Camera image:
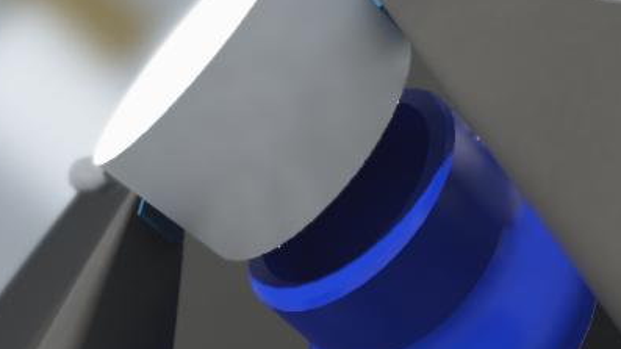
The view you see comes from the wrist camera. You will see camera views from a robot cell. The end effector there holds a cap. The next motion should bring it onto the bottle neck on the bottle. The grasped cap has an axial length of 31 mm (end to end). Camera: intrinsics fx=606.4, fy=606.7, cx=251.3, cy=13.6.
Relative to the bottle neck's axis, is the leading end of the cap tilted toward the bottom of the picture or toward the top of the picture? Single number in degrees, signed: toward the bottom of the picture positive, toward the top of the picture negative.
-5

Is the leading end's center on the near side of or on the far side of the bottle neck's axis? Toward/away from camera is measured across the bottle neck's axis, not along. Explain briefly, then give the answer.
Leading end at [303, 130], bottle neck at [339, 184]
Gap along the axis ≈ 11.3 mm
Pushed straight on, it lands at [339, 164]
Its miss has a component of 13.6 px to the far side
Scale that way ≈ 2.34 px/mm
Offset = 13.6 / 2.34 = 5.8 mm
Answer: far side

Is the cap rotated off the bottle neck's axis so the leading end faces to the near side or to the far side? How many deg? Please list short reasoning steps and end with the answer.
Leading end at [303, 130]
30 mm back along its center line: [194, 41]
If it were straight, that would be at [203, 32]
The difference has a component of 0.7 px to the far side
At about 0.88 px/mm, that's 0.7 / 0.88 = 0.8 mm
Its rear end leans asin(0.8 / 30) = 2° that way, so its leading end points to the near side
Answer: near side, 2°
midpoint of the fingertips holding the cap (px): [270, 91]
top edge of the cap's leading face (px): [390, 21]
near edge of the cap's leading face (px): [354, 177]
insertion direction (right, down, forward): [0.69, 0.69, 0.21]
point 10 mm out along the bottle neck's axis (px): [307, 152]
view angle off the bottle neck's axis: 61°
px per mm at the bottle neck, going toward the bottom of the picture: 4.9
